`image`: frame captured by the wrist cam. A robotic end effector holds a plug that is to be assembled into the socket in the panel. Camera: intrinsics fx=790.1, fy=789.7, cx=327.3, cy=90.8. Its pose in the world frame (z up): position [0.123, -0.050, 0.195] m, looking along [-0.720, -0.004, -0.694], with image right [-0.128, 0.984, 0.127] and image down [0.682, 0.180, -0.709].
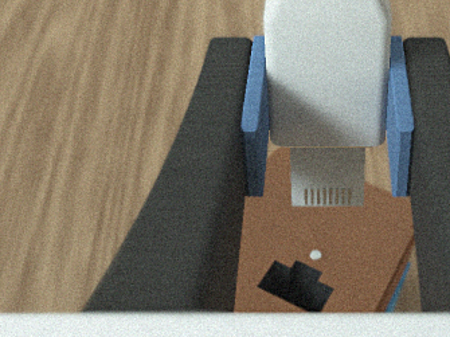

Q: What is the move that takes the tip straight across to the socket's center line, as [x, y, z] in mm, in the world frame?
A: [3.7, -1.6, 0.5]
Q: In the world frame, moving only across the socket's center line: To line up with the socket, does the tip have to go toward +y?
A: No
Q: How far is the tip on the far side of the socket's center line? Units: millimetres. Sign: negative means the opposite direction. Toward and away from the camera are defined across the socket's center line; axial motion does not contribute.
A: 3.8
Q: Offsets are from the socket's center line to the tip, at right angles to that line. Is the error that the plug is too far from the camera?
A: Yes
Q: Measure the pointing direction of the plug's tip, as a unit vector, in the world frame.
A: [0.13, 0.14, -0.98]
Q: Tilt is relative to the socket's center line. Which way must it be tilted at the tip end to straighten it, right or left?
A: left
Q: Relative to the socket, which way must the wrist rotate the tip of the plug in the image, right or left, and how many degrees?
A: Left, 10 degrees
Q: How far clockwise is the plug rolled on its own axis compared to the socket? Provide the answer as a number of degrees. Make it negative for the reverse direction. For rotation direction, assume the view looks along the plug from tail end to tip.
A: -24
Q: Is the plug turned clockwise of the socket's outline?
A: No.
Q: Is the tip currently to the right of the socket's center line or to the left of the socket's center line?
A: Right
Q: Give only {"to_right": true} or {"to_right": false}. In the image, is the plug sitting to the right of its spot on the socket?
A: {"to_right": true}
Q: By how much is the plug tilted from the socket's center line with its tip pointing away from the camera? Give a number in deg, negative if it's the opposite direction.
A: -1
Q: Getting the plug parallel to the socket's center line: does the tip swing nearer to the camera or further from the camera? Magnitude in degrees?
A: Further, 1°
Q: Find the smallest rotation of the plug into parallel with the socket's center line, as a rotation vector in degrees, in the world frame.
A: [-10, 1, -1]
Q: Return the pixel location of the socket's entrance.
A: (295, 287)
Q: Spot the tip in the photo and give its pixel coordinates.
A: (327, 193)
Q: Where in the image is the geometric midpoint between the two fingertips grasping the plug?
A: (327, 67)
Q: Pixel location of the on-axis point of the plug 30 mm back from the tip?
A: (327, 39)
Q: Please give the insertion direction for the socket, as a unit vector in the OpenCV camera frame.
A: [-0.18, 0.78, 0.61]
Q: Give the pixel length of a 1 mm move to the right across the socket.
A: 5.6
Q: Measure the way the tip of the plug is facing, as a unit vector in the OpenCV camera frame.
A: [0.00, 0.81, 0.58]
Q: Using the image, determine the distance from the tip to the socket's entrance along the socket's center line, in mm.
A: 20.9 mm
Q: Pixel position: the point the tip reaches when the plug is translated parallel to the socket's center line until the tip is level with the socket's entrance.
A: (307, 273)
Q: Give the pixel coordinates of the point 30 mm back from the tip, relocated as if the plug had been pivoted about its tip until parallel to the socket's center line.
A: (364, 46)
